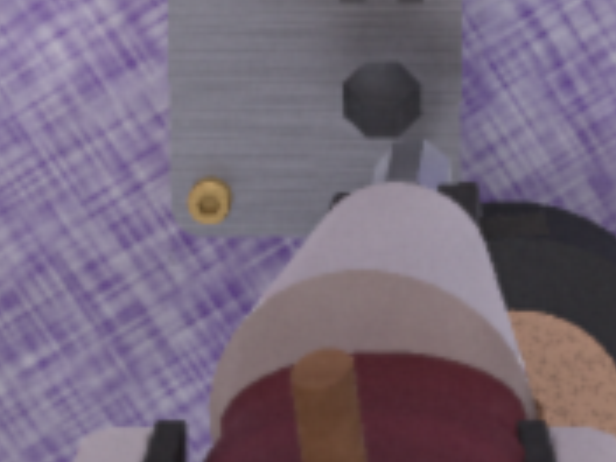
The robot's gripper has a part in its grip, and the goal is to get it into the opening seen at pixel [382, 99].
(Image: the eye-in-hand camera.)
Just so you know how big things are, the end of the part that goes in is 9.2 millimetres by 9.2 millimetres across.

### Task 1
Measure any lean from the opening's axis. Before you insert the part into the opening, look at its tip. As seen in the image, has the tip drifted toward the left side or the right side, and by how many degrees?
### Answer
The right side, 7 degrees
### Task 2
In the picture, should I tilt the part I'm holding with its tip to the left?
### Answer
Yes
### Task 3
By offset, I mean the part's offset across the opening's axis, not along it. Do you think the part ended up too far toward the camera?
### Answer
No
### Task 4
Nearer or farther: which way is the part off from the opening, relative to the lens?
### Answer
Farther
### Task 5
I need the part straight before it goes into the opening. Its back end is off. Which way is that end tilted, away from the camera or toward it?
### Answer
Toward the camera.
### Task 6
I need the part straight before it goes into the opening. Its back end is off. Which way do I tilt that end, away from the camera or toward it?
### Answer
Away from the camera.
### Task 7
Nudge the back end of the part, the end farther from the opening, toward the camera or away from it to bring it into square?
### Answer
Away from it
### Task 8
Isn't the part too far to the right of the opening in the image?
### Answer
Yes
